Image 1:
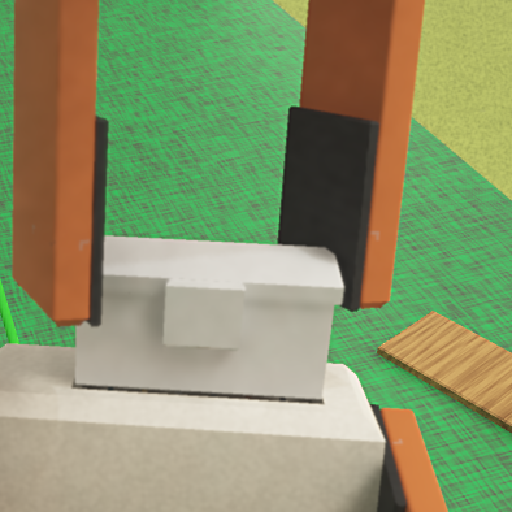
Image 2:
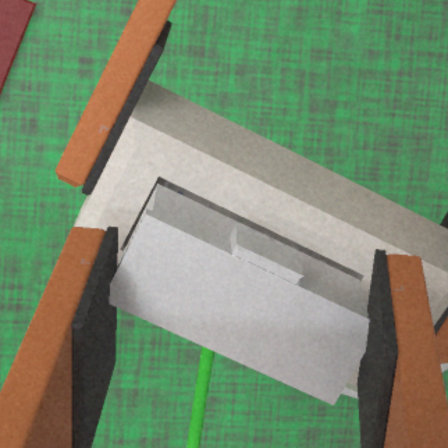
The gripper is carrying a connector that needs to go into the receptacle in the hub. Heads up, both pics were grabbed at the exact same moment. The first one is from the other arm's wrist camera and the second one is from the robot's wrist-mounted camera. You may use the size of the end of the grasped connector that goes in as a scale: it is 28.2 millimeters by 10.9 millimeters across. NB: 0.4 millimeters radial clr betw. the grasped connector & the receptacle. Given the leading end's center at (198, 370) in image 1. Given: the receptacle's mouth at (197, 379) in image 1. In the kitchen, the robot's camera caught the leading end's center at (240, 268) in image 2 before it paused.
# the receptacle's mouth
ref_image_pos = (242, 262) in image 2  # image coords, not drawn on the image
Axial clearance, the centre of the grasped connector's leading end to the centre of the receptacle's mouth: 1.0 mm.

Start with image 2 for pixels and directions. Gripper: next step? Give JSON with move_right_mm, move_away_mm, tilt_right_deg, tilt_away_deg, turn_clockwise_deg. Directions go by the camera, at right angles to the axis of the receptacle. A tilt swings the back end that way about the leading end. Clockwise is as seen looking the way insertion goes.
{"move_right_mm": 0.2, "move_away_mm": -0.3, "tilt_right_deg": -4, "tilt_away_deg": 9, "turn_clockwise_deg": 0}

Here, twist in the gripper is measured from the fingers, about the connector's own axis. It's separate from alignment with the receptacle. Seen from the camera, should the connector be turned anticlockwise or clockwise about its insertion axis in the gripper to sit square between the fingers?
Anticlockwise

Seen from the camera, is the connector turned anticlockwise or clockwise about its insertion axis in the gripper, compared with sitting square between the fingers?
Clockwise

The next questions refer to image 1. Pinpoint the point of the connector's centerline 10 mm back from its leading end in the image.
(203, 294)

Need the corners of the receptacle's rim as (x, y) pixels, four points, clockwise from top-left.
(82, 356), (314, 371), (325, 404), (71, 388)

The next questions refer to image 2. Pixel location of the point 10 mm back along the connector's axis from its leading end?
(241, 298)

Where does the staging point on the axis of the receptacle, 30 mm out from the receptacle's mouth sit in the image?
(224, 405)

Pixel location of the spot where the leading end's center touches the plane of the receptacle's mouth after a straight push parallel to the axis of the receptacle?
(240, 264)

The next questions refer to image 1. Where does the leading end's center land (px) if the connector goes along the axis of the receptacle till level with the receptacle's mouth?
(197, 378)

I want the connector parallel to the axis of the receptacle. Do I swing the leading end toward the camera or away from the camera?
Toward

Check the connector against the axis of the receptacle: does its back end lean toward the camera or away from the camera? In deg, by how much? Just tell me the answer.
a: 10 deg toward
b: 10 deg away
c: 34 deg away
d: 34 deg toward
a
